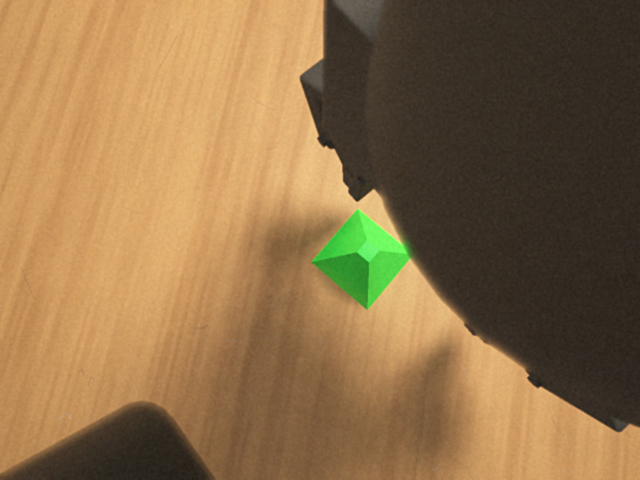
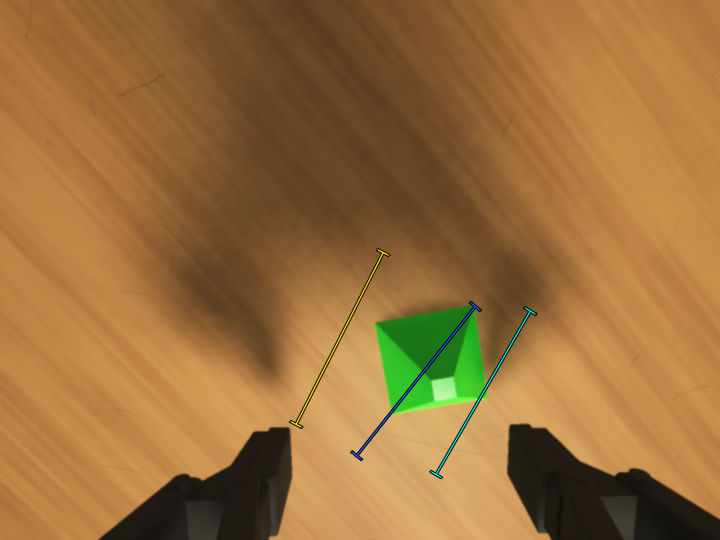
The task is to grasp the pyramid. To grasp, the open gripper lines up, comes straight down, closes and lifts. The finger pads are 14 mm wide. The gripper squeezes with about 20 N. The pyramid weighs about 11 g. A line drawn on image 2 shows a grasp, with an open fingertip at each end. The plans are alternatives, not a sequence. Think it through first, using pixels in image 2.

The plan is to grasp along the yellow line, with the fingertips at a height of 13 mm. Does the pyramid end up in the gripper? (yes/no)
Open fingertips: (296, 424) and (383, 252)
Way in: clear.
Between the pads: nothing. They close 14 mm to the side of it.
Answer: no

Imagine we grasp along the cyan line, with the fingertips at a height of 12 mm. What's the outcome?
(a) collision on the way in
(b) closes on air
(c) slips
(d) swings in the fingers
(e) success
Open fingertips: (436, 474) and (530, 311)
Way in: clear.
The fingers overlap it by 6 mm from their tips.
They meet a corner or a slope.
That's too steep for friction to hold.
Answer: c
